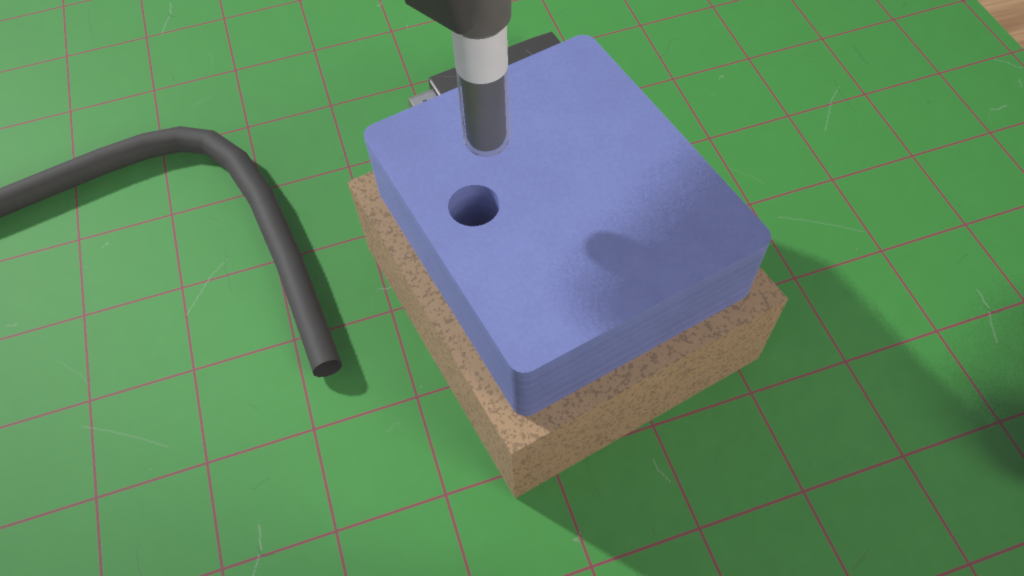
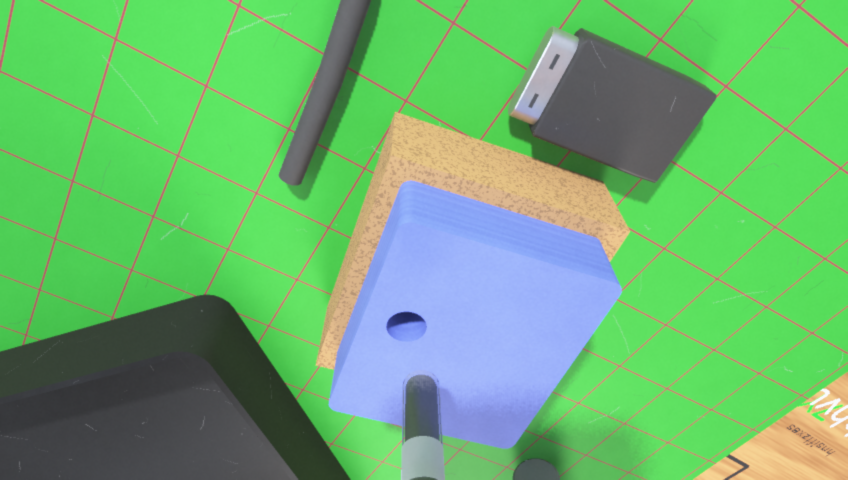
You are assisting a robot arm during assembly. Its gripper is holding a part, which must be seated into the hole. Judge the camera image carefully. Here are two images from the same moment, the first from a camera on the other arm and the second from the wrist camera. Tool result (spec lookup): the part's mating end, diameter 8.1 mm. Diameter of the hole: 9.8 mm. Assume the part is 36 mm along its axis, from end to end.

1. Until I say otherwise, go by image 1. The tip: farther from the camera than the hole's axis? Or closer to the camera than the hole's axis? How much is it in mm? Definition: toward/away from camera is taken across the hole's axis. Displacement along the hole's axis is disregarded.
Farther, 1 mm
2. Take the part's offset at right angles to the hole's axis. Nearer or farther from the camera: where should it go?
nearer
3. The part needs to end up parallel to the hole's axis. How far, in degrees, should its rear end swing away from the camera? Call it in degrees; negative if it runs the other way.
0
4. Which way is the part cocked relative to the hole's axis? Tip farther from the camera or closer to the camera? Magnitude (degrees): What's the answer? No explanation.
0°
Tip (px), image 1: (486, 141)
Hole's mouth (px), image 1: (473, 205)
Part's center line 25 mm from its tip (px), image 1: (479, 25)
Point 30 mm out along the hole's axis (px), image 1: (460, 90)
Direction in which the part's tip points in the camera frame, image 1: [0.02, 0.53, 0.85]
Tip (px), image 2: (421, 381)
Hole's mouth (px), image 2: (406, 326)
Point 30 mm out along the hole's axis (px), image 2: (403, 430)
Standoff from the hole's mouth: 16 mm
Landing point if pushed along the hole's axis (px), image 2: (420, 331)
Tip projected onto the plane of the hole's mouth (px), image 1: (491, 197)
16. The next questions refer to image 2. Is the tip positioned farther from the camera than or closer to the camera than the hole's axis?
Farther
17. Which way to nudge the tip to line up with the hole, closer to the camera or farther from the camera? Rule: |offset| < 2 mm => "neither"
neither
